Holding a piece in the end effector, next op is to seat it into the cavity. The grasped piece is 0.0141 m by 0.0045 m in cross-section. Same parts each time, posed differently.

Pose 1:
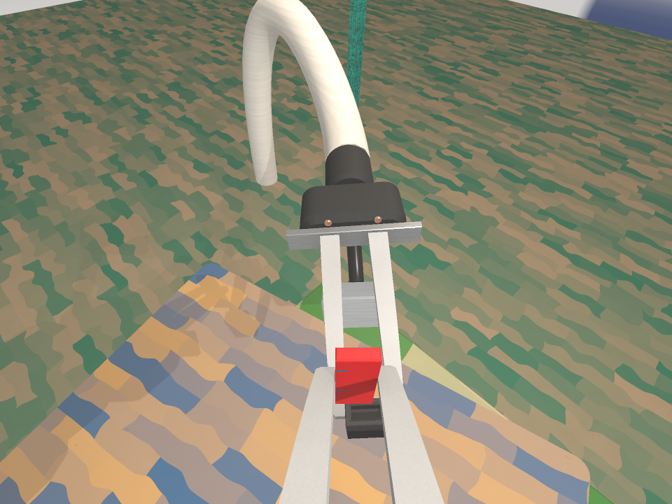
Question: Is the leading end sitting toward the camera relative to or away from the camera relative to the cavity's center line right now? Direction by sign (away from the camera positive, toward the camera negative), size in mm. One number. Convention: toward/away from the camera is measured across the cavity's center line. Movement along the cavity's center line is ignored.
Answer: 1.5
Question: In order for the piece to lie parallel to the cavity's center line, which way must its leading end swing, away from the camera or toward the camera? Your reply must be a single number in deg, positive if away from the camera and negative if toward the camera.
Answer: 2
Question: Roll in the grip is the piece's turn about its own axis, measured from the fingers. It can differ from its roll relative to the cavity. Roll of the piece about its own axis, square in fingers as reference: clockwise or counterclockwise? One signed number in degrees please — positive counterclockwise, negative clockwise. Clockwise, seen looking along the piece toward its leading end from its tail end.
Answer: 0
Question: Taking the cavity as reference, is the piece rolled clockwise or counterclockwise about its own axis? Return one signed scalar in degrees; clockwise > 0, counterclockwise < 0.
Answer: 1
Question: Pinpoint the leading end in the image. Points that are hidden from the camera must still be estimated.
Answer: (353, 398)
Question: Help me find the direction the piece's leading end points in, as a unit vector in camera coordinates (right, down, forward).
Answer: [0.00, 0.68, 0.74]

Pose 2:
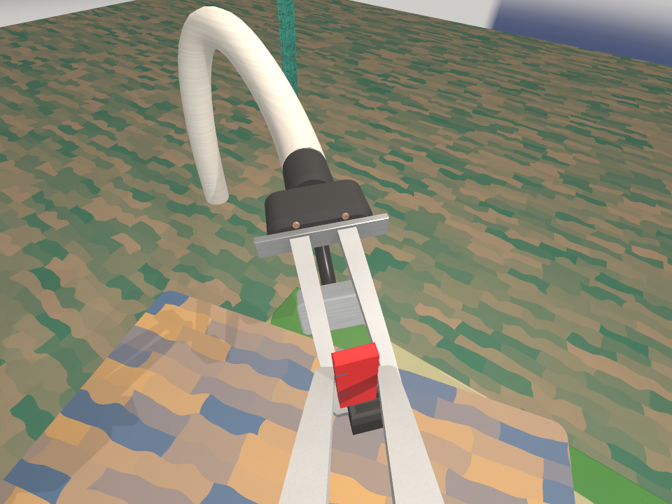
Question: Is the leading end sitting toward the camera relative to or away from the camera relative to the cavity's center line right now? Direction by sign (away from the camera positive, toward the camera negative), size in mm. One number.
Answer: -1.4
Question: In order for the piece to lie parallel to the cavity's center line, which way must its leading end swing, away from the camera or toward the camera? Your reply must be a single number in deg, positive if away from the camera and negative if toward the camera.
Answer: 0
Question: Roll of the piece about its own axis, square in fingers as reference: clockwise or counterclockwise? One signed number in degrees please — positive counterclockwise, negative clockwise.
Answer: 14
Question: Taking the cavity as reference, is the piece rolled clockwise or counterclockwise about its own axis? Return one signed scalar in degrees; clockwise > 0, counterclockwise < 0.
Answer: -2
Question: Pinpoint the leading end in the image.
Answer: (356, 398)
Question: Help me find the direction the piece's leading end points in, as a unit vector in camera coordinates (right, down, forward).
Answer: [0.06, 0.68, 0.74]

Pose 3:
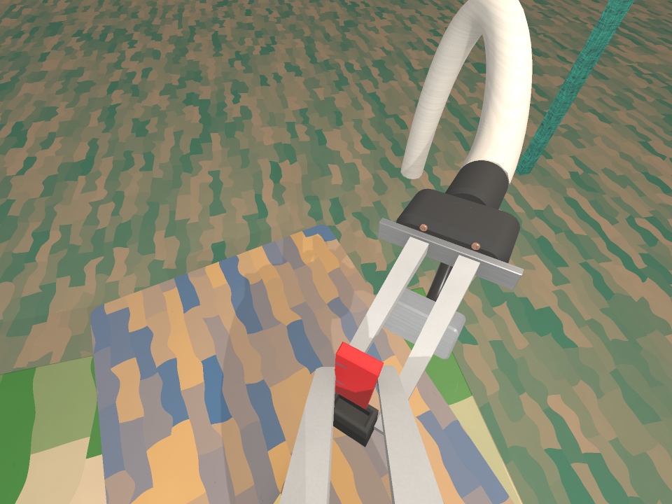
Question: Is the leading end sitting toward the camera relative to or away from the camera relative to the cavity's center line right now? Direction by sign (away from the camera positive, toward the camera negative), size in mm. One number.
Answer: 2.2
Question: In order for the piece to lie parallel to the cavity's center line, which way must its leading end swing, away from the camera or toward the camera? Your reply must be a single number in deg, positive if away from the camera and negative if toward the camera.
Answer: -3
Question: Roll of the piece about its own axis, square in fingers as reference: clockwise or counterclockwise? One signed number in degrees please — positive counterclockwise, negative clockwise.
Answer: -28
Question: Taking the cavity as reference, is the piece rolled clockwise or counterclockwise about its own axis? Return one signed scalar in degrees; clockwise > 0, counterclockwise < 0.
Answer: -3
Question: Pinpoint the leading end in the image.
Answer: (351, 395)
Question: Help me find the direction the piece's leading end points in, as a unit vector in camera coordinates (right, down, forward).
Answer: [-0.03, 0.63, 0.78]

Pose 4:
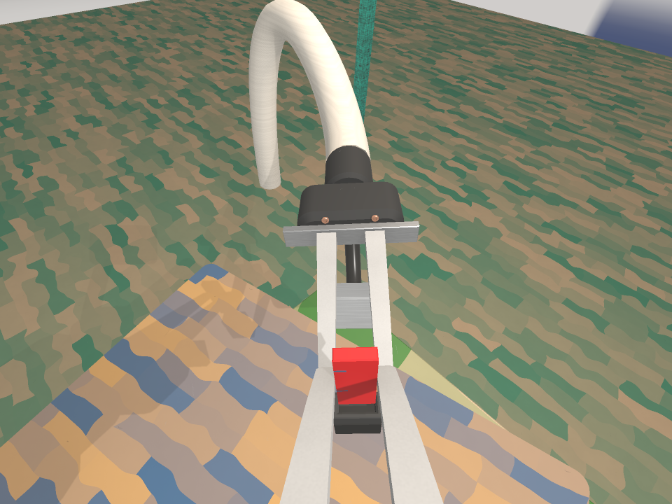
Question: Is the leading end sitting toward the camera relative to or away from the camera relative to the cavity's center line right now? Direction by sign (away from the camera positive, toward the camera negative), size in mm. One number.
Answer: 0.0
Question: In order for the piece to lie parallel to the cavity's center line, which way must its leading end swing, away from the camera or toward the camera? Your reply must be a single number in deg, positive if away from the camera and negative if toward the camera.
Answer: 0
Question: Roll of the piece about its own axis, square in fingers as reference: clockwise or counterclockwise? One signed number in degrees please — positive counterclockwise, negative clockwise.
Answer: 0
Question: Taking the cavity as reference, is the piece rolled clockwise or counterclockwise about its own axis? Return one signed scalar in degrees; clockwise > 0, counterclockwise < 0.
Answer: 0
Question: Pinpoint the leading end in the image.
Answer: (356, 398)
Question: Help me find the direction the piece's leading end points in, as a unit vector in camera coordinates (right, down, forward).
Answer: [0.06, 0.68, 0.74]

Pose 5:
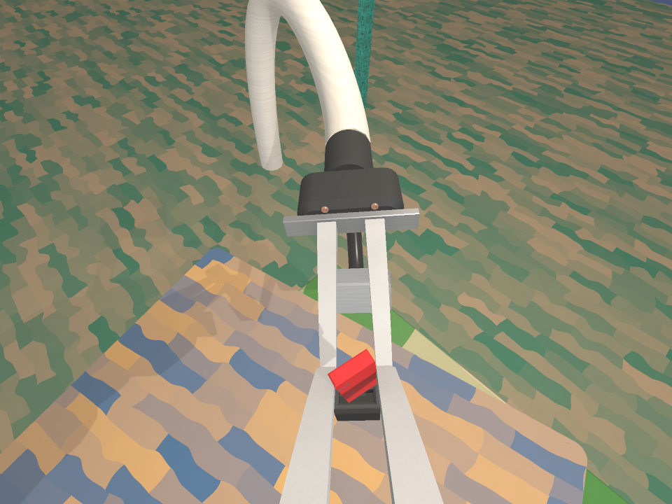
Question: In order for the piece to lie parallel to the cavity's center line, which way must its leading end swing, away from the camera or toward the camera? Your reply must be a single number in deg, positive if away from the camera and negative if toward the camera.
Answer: -8
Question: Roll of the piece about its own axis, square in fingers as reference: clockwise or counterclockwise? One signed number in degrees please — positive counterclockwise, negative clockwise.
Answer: 30
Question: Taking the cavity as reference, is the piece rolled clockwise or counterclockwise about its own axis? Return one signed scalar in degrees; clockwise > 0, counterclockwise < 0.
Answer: -30
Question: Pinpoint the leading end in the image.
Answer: (361, 387)
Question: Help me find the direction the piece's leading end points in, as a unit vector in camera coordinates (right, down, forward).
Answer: [0.14, 0.50, 0.85]
